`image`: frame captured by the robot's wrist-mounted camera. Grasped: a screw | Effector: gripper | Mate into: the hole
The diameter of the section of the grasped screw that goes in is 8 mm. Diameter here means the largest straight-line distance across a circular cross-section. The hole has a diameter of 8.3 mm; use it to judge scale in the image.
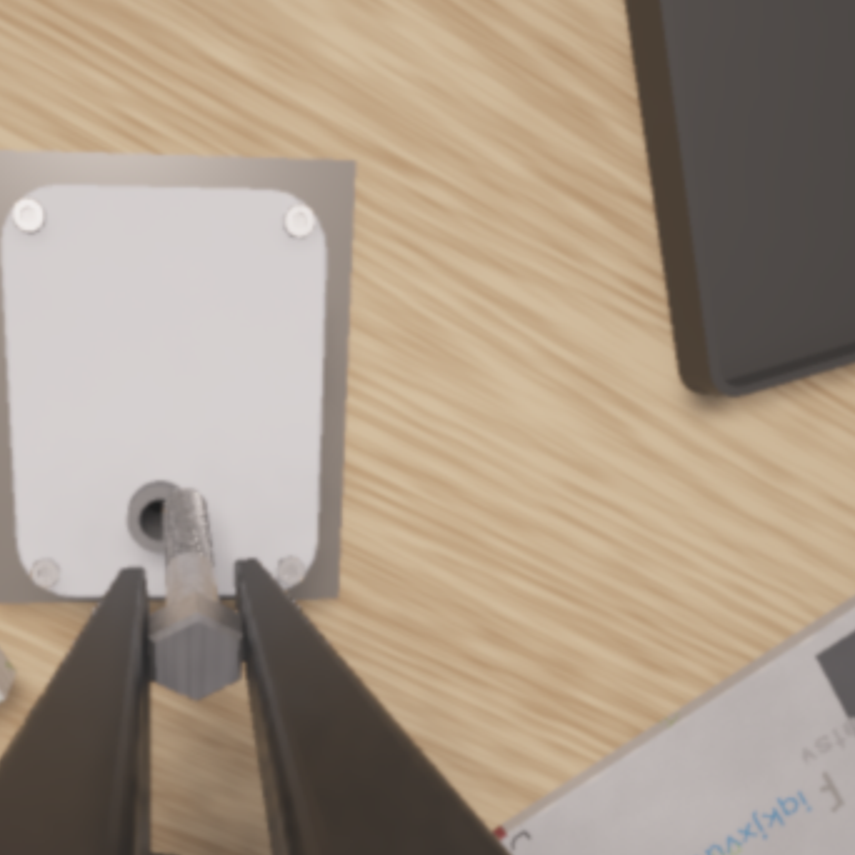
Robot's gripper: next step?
Swing the screw's rear end 15 degrees toward the top of the picture, pivoting on its tip. Shift the screw 4.6 mm left and 4.0 mm toward the bottom of the picture. Then guide it straight in.
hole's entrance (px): (160, 520)
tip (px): (185, 506)
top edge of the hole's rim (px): (160, 498)
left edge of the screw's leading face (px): (164, 506)
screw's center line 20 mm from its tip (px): (189, 558)
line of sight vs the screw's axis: 25 degrees
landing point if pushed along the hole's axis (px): (184, 499)
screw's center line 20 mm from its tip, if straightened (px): (188, 528)
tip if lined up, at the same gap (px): (160, 528)
